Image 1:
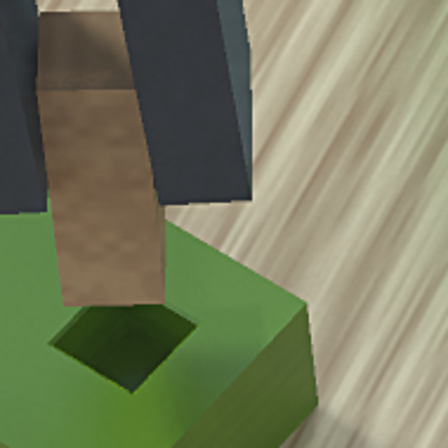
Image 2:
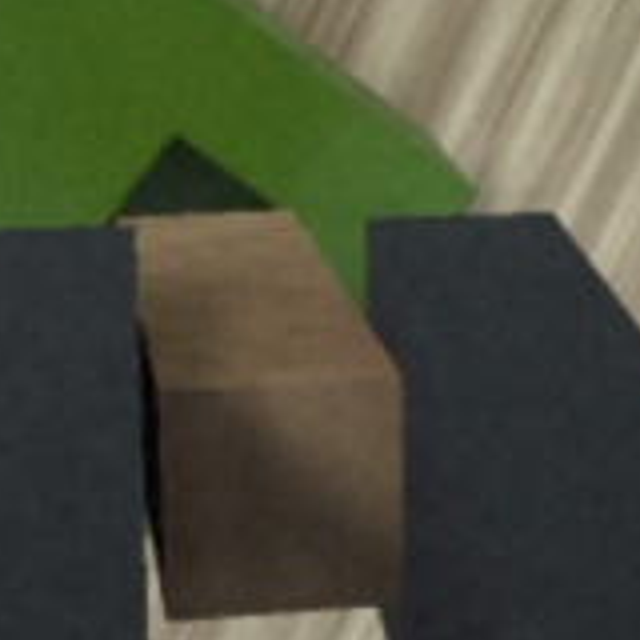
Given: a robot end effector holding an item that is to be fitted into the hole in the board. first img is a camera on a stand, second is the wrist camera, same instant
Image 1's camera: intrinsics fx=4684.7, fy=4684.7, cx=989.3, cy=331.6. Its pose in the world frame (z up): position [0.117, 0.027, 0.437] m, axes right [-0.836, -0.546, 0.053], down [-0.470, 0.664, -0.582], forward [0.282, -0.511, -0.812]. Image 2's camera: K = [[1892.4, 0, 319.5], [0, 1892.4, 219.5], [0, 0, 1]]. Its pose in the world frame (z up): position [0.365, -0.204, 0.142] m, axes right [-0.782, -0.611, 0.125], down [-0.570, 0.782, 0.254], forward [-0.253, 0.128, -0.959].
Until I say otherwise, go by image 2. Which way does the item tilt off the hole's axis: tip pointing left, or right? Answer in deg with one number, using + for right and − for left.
-2

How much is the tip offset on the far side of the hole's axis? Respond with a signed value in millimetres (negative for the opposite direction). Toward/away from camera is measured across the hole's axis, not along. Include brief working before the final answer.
Image 2: tip at [207, 298], hole at [193, 247]
Image 1: tip at [115, 266], hole at [125, 333]
Let g be the gap along the axis, d the offset away from image 2's camera, and s the offset to the right in image 2
s ≈ 0.2 mm
In image 2 it looks 3.2 mm out along the axis: 0.27 g + 0.96 d = 3.2
In image 1 it looks 7.2 mm out along the axis: 0.59 g - 0.81 d + 0.04 s = 7.2
Solving: g = 12.1 mm, d = -0.1 mm
So: -0.1

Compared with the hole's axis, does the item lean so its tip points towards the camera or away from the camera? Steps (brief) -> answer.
If it were straight, the item would be seen about 18° from end-on
It's seen about 16° from end-on
Its back end leans 18 - 16 = 2° towards the camera, so its tip points away from the camera
So: Away

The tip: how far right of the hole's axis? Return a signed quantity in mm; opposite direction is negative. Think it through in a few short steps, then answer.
Tip at [207, 298], hole at [193, 247]
Gap along the axis ≈ 12.1 mm
Pushed straight in, it lands at [195, 245]
Its miss has a component of 2.2 px right
Scale that way ≈ 14.9 px/mm
Offset = 2.2 / 14.9 = 0.1 mm
So: 0.1

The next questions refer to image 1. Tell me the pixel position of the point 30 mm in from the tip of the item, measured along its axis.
[94, 80]

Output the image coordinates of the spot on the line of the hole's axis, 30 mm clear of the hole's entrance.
[96, 164]

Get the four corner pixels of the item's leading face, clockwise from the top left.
[66, 228], [166, 226], [165, 303], [63, 306]

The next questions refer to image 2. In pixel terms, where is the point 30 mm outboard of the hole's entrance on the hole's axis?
[228, 402]

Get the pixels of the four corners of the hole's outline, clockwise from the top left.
[177, 135], [307, 230], [209, 356], [77, 265]

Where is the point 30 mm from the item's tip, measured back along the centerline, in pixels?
[270, 464]

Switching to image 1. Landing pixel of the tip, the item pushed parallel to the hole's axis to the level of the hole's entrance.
[126, 332]
